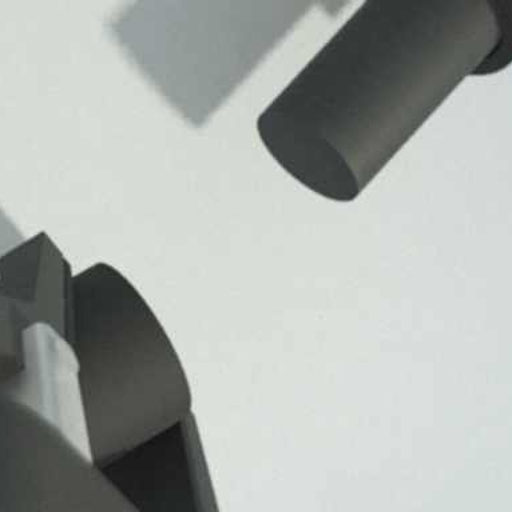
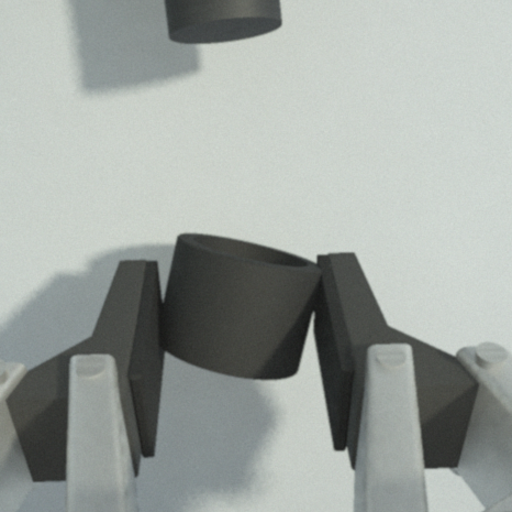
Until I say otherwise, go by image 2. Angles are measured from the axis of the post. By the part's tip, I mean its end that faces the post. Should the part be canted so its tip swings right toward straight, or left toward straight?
Left

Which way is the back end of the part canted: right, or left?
It's canted left.
